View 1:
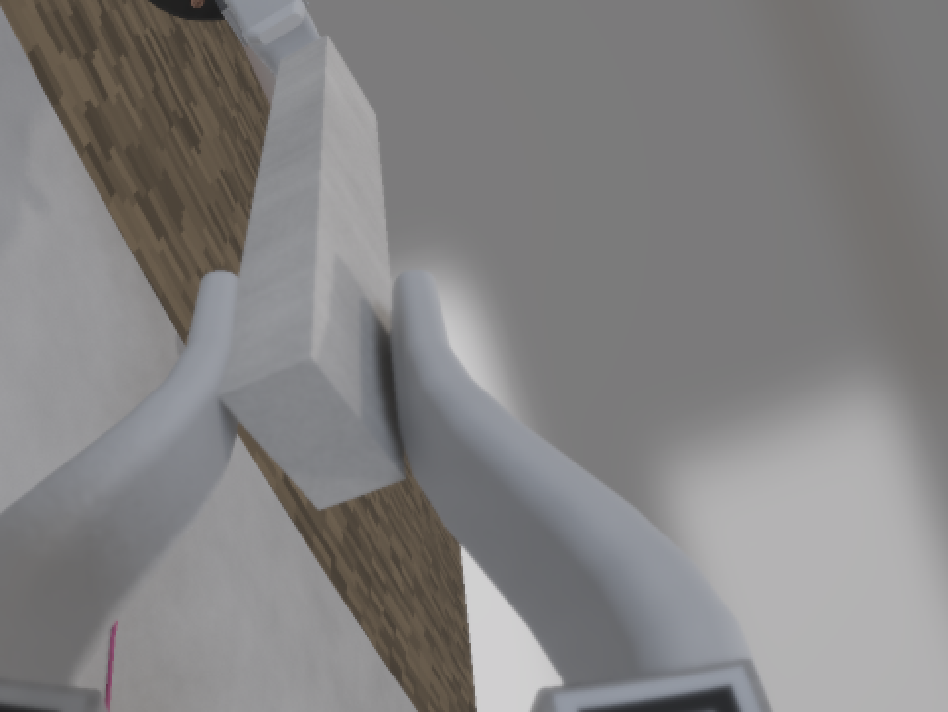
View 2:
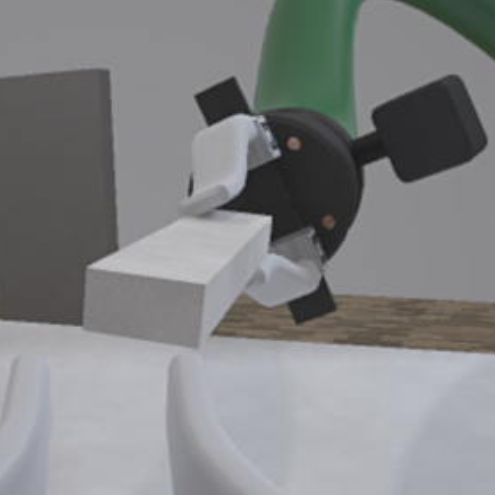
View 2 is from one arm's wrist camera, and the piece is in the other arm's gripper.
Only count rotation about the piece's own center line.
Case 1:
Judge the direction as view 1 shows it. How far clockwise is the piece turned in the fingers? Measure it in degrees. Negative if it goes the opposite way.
-30
